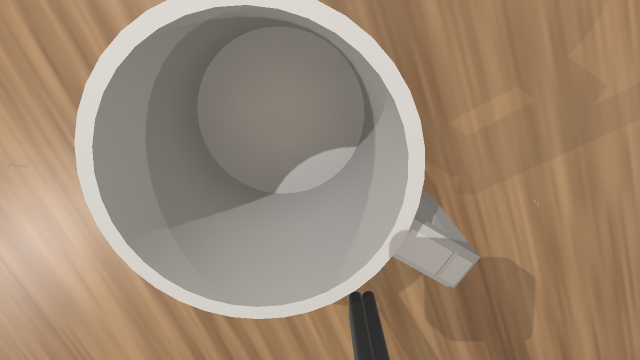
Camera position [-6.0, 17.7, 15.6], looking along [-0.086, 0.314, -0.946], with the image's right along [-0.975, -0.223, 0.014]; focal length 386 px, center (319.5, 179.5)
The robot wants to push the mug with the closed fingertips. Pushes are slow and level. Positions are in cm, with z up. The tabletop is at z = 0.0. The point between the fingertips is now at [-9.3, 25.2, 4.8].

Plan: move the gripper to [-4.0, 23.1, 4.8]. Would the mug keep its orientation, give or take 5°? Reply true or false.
false
